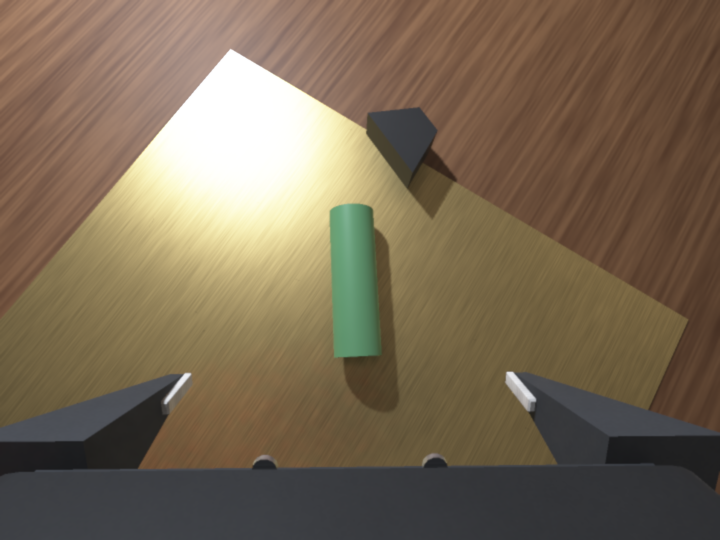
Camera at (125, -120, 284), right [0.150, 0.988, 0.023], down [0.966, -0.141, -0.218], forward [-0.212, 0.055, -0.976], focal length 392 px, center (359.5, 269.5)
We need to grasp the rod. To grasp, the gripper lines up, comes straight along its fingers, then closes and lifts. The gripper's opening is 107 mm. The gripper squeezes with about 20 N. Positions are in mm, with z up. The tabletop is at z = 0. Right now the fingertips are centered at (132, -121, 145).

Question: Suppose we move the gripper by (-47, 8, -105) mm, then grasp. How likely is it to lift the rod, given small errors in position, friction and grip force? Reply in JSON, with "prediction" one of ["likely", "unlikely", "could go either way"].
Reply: {"prediction": "unlikely"}

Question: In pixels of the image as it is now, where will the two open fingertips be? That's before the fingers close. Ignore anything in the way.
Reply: (266, 290) and (436, 290)

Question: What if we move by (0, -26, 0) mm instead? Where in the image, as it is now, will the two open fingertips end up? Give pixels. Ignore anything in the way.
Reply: (113, 391) and (431, 389)

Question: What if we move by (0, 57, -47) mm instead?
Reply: (357, 354) and (585, 353)

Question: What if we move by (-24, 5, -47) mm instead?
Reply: (238, 319) and (465, 318)

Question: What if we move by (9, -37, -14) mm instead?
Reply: (106, 419) and (400, 417)
